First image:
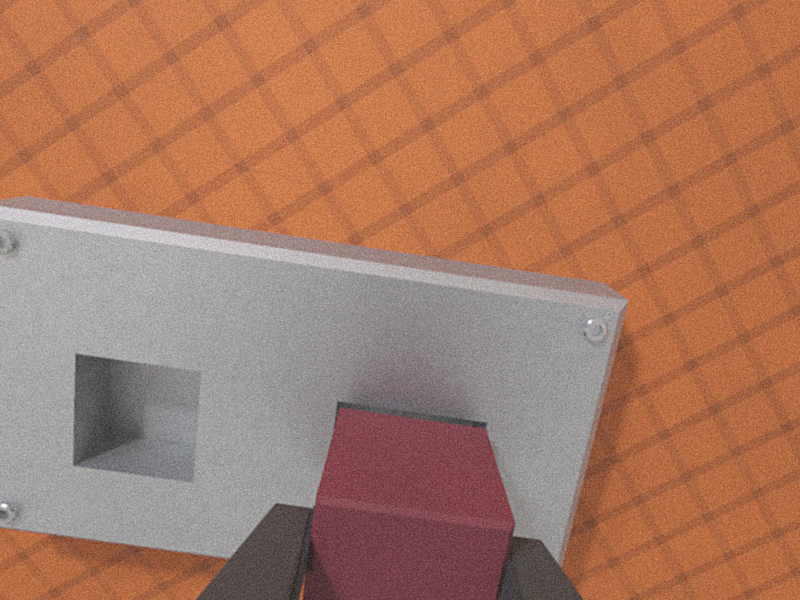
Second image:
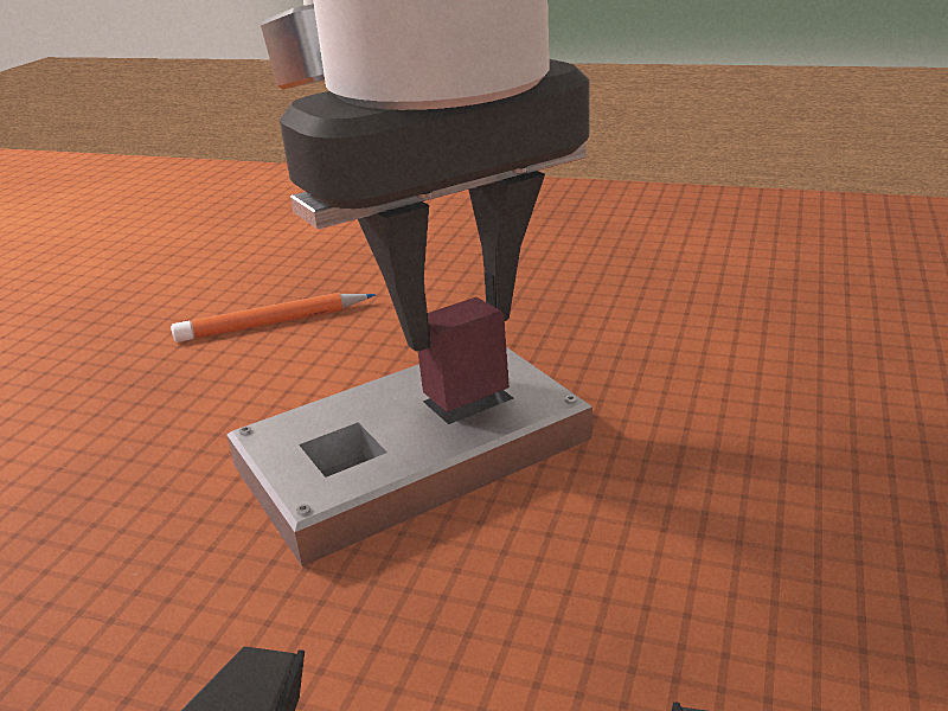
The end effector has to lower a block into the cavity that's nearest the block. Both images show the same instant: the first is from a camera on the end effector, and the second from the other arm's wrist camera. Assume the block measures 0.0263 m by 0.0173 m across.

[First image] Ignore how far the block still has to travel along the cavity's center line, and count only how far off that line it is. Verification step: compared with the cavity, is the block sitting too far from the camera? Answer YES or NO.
NO
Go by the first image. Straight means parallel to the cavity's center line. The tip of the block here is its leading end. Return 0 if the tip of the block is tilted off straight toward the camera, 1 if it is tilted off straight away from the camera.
1
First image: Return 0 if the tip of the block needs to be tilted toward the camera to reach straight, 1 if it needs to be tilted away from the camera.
0
